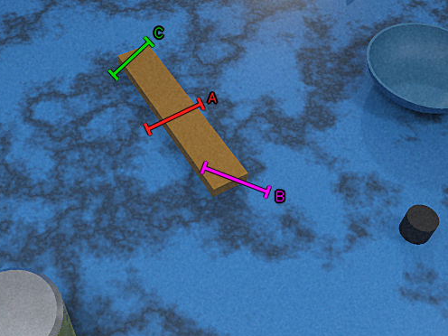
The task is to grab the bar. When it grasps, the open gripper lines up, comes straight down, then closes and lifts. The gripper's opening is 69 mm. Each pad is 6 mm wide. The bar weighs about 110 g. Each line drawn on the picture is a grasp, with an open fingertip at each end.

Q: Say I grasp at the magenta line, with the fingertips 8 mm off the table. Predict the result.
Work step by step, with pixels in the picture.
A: Open fingertips: [203, 167] and [267, 191]
Way in: a finger hits the bar at [201, 165].
Answer: A finger hits the bar on the way in.
